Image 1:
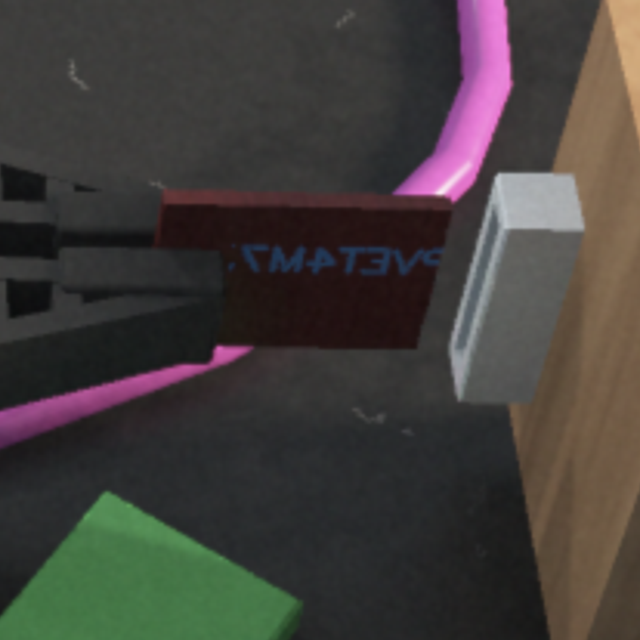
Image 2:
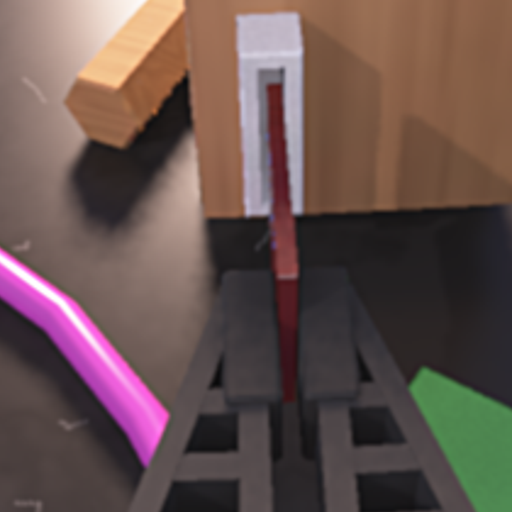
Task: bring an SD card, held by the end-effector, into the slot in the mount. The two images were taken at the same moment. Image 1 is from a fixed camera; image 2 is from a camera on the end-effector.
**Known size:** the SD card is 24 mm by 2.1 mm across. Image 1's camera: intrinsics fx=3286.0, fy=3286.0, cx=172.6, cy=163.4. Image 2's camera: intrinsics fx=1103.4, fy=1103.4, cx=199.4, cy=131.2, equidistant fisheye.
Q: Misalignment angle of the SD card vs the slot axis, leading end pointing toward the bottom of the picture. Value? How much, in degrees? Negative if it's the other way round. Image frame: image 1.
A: -0.1
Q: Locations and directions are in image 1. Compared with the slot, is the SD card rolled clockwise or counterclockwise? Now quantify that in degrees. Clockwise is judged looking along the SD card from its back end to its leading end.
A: 0.0°
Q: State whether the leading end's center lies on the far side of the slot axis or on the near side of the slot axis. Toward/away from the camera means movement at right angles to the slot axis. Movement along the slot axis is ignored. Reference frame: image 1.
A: near side
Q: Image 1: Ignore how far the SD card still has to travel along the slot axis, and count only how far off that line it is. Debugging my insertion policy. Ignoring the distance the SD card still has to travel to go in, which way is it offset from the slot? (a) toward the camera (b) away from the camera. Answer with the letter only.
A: a
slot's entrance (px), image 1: [476, 290]
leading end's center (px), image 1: [434, 274]
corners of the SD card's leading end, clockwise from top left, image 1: [451, 195], [454, 209], [418, 350], [415, 336]
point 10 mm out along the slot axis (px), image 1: [389, 288]
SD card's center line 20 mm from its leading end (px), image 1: [258, 271]
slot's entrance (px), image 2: [272, 140]
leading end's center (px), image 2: [275, 151]
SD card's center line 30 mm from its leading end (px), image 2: [287, 331]
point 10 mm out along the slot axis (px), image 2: [276, 191]
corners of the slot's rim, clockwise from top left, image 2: [256, 68], [284, 67], [286, 204], [261, 205]
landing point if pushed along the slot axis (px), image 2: [273, 125]
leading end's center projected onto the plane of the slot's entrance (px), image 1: [480, 275]
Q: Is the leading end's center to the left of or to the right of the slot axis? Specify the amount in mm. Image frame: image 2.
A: 0 mm
